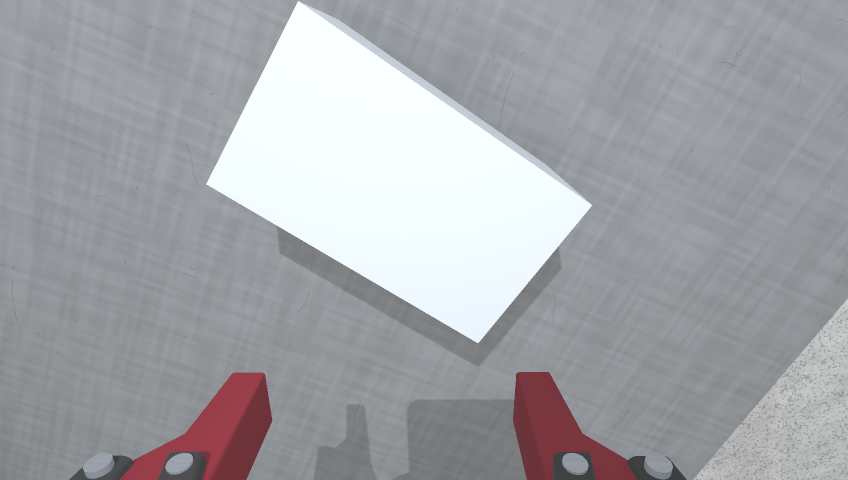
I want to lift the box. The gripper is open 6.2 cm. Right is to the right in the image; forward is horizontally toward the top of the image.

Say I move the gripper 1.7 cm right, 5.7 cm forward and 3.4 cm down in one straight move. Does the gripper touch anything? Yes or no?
No

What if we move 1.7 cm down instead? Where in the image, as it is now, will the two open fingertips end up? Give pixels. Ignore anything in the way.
(288, 357) and (504, 356)

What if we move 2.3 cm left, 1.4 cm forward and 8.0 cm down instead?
(272, 235) and (426, 234)

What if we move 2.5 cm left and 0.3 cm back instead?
(171, 406) and (413, 406)

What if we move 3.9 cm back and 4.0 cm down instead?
(317, 410) and (487, 410)

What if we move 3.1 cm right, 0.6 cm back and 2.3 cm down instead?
(397, 361) and (602, 361)

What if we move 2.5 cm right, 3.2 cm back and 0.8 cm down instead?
(374, 469) and (587, 469)
